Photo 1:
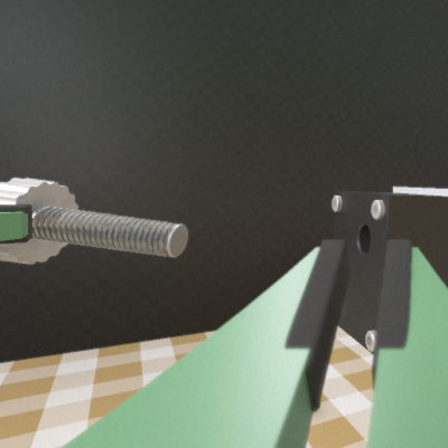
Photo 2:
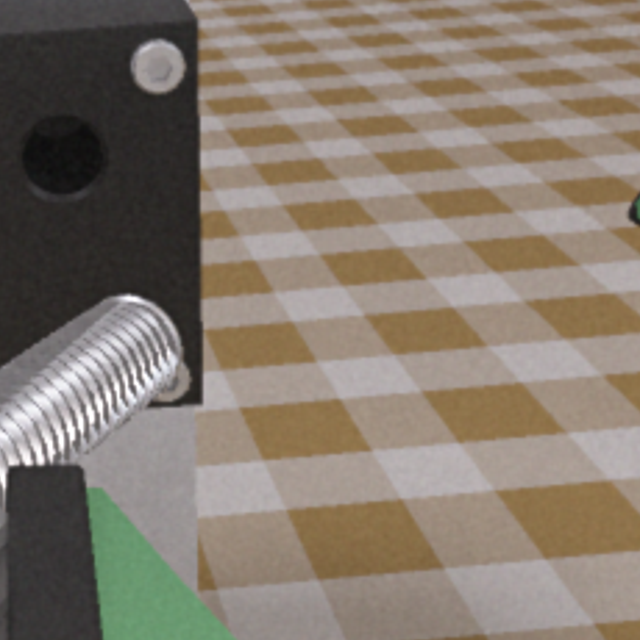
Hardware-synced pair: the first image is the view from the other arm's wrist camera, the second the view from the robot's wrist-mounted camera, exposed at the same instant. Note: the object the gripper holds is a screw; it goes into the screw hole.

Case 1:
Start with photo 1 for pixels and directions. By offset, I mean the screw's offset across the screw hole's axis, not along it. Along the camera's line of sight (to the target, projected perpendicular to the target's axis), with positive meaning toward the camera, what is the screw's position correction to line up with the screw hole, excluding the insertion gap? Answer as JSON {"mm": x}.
{"mm": -4}
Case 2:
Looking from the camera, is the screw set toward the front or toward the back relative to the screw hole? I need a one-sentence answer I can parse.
It is set toward the front.
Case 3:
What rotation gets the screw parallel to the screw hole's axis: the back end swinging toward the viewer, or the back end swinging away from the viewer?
Toward
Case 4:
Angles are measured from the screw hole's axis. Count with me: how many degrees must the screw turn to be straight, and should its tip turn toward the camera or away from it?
31 degrees, away from the camera.
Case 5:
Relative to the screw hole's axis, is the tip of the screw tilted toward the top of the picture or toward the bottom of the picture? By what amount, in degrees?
Down, 9°
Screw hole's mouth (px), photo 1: [363, 239]
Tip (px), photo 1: [179, 240]
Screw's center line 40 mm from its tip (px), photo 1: [41, 222]
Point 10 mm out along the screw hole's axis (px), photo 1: [338, 239]
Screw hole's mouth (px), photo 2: [62, 159]
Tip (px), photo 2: [134, 345]
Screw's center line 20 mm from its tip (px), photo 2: [20, 428]
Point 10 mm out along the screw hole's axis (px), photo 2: [66, 184]
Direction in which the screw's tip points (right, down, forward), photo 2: [0.53, -0.28, 0.80]
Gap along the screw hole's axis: 60 mm
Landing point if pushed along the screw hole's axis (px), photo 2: [90, 144]
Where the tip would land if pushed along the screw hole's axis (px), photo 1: [368, 235]
